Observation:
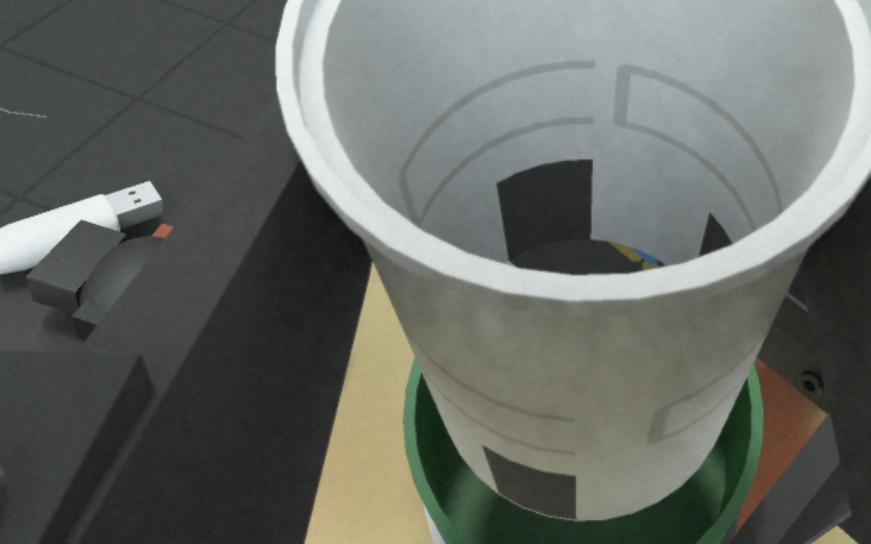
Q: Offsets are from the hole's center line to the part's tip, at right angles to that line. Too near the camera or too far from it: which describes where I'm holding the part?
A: Too far from it.
